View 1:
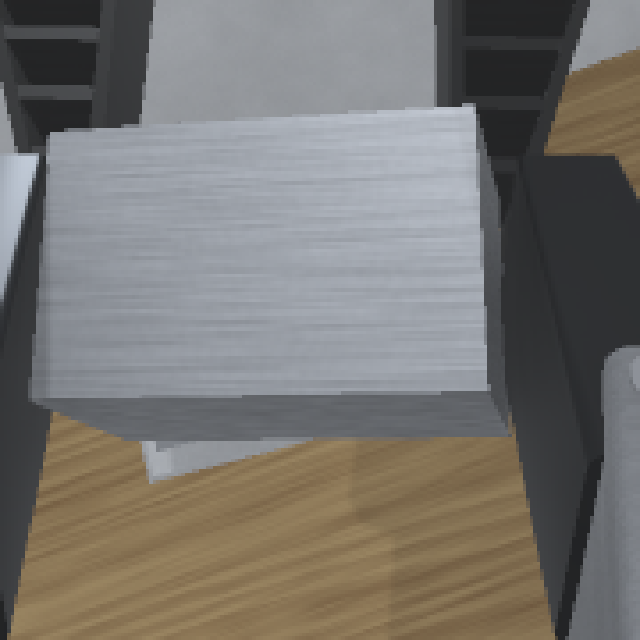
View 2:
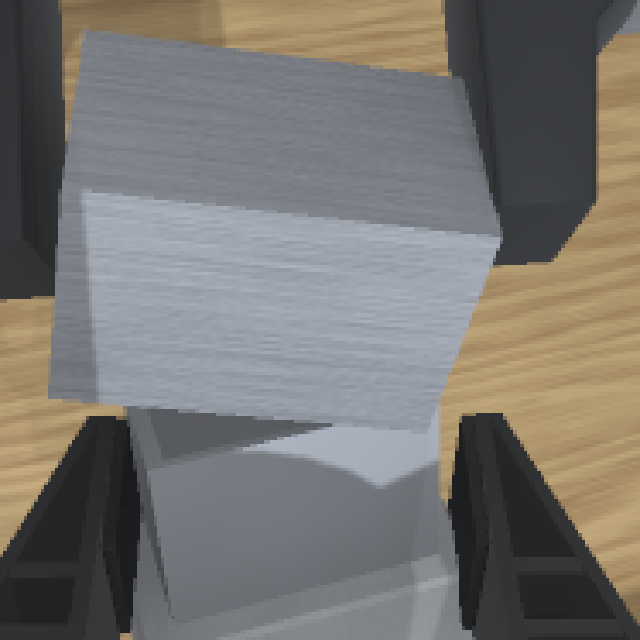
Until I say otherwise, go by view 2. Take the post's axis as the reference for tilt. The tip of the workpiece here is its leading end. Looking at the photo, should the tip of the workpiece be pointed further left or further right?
It should be pointed further right.
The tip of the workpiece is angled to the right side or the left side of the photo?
It is angled to the left side.
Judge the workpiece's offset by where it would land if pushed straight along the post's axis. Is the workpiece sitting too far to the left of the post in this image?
Yes
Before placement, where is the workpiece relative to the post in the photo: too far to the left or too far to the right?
It's too far to the left.
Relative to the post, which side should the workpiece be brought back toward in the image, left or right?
Right
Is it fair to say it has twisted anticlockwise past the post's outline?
No
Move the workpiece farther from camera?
Yes
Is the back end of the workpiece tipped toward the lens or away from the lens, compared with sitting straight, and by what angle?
Toward the lens, 10°
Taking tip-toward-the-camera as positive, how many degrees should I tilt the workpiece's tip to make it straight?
10 degrees
